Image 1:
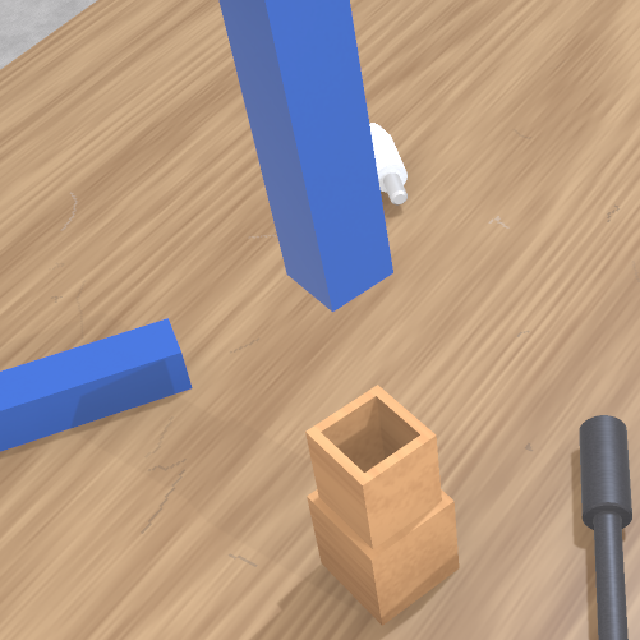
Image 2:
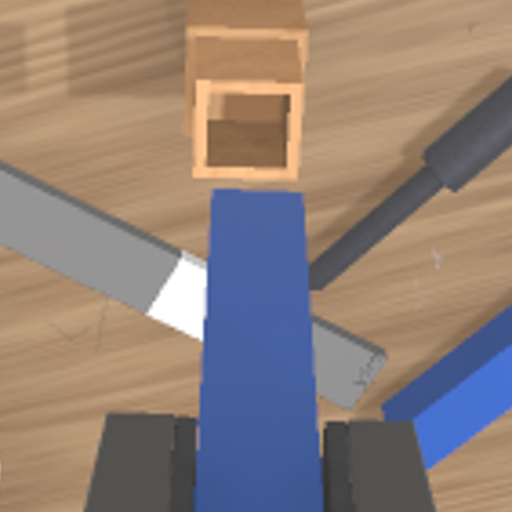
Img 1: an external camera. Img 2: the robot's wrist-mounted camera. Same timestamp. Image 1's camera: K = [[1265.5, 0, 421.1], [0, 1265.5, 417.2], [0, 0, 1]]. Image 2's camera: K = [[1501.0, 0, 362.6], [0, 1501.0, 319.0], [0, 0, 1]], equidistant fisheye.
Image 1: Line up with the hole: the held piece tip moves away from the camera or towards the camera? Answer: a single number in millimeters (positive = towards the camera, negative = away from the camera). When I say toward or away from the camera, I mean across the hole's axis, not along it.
2
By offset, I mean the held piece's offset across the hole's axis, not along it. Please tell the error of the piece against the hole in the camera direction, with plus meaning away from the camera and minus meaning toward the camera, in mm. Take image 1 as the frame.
+2 mm
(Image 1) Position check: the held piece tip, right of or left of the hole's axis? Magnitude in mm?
Left, 1 mm
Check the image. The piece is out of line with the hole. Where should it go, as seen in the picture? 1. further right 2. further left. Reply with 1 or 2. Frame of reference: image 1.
1
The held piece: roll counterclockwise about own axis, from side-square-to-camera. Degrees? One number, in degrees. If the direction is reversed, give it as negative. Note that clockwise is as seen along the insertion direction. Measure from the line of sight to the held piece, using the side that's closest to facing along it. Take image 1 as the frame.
30
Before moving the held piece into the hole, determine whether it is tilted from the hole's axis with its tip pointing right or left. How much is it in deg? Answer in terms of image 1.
Right, 2°
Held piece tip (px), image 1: [340, 273]
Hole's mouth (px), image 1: [370, 433]
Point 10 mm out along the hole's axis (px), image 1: [365, 402]
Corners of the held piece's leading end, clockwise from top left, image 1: [286, 274], [346, 237], [393, 272], [332, 312]
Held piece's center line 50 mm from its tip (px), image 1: [293, 45]
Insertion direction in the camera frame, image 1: [0.06, 0.65, 0.75]
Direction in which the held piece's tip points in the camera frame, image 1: [0.10, 0.65, 0.76]
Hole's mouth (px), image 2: [247, 131]
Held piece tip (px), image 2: [255, 231]
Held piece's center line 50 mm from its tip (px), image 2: [255, 401]
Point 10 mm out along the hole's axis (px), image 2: [249, 153]
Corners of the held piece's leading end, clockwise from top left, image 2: [212, 188], [303, 192], [298, 272], [209, 269]
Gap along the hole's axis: 45 mm
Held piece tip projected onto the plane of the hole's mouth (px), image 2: [248, 119]
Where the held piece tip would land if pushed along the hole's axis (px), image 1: [363, 427]
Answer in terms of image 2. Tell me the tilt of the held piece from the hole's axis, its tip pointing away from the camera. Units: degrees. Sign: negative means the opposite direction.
1
